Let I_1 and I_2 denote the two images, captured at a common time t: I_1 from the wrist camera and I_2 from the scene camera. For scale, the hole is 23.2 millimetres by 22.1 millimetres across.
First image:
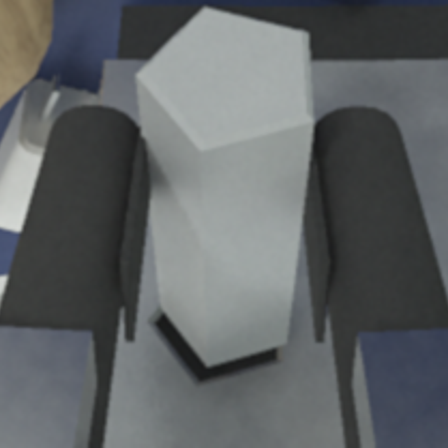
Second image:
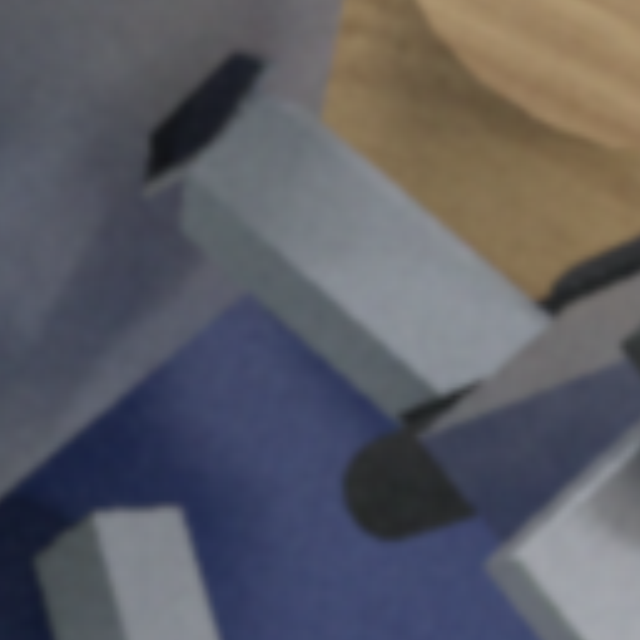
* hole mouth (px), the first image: (221, 322)
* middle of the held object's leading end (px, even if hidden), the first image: (229, 309)
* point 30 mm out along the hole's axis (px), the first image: (221, 243)
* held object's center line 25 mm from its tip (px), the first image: (230, 241)
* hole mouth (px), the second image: (206, 119)
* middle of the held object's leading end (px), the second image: (233, 154)
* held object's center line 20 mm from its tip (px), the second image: (346, 252)
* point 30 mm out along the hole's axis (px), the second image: (375, 267)
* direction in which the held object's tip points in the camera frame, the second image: [-0.68, -0.61, 0.40]
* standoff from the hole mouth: 6 mm
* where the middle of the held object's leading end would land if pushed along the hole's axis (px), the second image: (198, 124)
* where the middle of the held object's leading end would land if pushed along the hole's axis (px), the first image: (229, 324)

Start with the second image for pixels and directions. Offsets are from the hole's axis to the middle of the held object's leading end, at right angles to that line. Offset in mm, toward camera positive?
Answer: 1 mm

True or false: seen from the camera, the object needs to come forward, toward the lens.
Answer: False

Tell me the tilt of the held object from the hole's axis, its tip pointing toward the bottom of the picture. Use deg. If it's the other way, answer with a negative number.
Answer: 0

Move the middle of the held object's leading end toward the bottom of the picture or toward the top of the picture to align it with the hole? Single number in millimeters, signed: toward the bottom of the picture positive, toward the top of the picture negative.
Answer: -1
